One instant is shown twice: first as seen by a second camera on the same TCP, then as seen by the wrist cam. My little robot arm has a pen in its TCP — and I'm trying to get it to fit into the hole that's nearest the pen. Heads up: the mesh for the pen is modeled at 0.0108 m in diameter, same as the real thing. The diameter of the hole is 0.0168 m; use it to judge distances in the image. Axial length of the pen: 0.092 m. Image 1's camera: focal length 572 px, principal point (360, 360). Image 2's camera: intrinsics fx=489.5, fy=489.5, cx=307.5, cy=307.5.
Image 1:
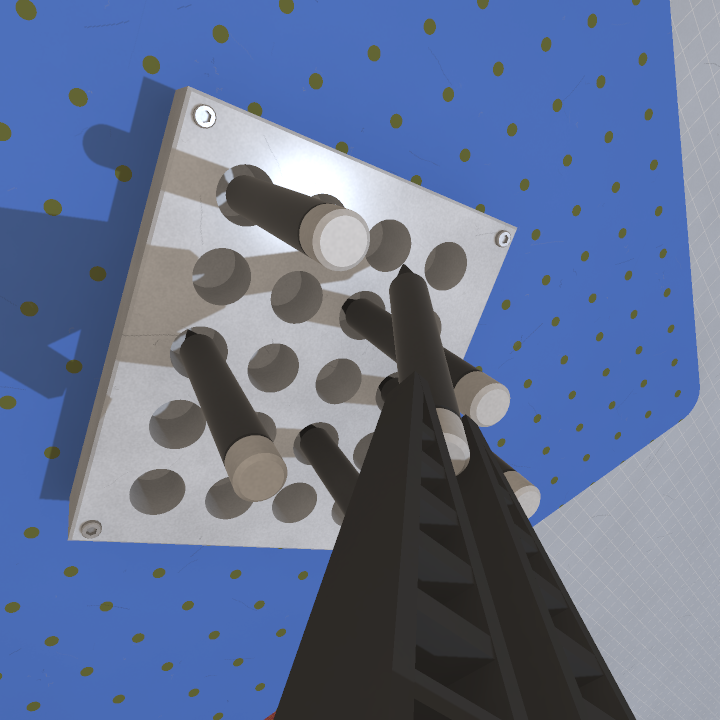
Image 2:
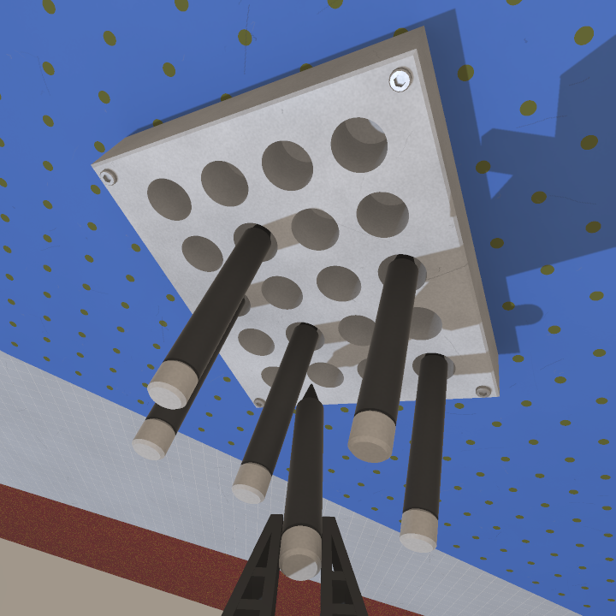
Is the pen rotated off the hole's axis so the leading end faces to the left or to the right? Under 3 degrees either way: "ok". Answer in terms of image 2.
Left
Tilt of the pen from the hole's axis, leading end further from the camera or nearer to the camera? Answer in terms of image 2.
Further
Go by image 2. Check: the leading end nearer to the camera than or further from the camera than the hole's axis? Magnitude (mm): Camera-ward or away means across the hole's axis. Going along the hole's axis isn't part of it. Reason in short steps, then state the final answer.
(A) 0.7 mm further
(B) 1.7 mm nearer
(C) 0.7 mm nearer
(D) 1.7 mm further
Image 2: leading end at (311, 384), hole at (325, 375)
Image 1: leading end at (403, 265), hole at (388, 246)
Let g be the gap along the axis, d the offset away from image 2's camera, and s the offset to the right in image 2
s ≈ -4.5 mm
In image 2 it looks 5.6 mm out along the axis: 0.78 g + 0.62 d + 0.01 s = 5.6
In image 1 it looks 3.7 mm across the axis (down is positive): -0.87 d - 0.5 s = 3.7
Solving: g = 8.6 mm, d = -1.7 mm
So: B
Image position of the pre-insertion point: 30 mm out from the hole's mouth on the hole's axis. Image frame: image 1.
(437, 266)
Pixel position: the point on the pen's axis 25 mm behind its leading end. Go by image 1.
(409, 299)
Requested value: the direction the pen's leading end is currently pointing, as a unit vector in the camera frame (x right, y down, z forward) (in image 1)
[0.00, -0.51, 0.86]
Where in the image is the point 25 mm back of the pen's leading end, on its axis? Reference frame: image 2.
(309, 417)
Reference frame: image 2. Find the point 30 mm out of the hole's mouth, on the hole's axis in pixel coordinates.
(308, 432)
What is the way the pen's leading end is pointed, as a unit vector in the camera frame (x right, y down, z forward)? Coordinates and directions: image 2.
[0.04, -0.35, 0.94]
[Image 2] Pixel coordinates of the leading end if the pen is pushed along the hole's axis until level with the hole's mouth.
(316, 369)
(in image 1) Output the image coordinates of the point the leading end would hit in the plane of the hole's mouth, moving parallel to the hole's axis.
(391, 260)
